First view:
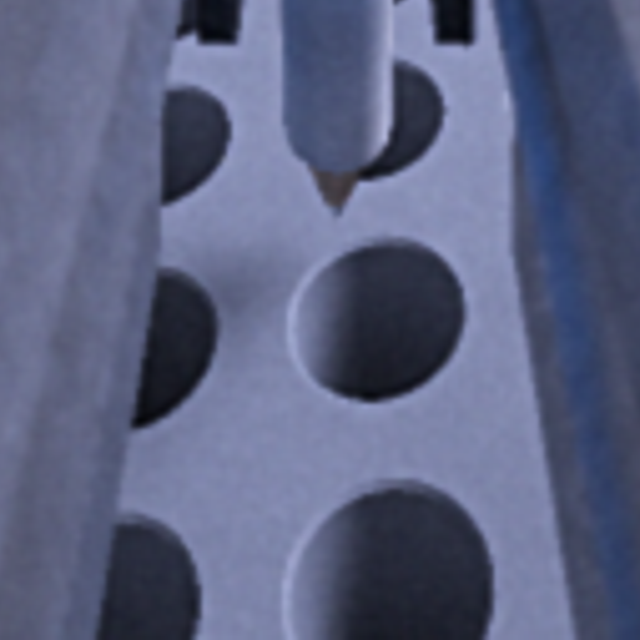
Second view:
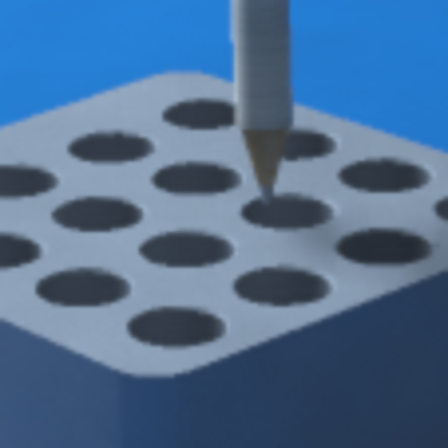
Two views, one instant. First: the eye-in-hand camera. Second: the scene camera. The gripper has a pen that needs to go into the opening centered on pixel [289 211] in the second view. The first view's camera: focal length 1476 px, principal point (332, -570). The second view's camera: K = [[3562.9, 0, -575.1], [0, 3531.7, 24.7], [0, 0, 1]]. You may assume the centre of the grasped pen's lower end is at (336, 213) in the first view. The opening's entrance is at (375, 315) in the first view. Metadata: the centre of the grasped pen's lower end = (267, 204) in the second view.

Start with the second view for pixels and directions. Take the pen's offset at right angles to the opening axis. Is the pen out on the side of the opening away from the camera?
No
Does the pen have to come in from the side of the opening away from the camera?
No
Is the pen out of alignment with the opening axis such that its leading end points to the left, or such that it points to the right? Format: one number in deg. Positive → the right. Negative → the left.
-1
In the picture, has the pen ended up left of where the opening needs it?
Yes
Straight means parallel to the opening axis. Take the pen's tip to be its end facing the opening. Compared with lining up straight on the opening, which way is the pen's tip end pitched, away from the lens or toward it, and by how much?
Toward the lens, 13°
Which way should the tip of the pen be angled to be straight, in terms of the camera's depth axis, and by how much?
Away from the camera, 13°
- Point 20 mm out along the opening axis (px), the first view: (339, 141)
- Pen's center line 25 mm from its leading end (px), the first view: (336, 29)
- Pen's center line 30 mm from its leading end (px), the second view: (261, 20)
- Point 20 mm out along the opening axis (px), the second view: (284, 97)
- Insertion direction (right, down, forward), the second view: [0.12, 0.94, 0.31]
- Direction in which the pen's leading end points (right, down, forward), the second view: [0.06, 0.99, 0.11]
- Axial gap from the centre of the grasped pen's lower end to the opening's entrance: 4.1 mm
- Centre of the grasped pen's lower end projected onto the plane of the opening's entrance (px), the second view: (268, 227)
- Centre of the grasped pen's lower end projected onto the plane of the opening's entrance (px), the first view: (343, 246)
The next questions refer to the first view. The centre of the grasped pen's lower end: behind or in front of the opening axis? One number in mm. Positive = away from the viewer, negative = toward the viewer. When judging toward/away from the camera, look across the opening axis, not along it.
7.5
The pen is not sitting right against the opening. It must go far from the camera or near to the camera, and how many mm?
Near to the camera, by 7.5 mm.
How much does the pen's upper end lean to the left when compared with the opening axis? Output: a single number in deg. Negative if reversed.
-7
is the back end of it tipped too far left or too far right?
right
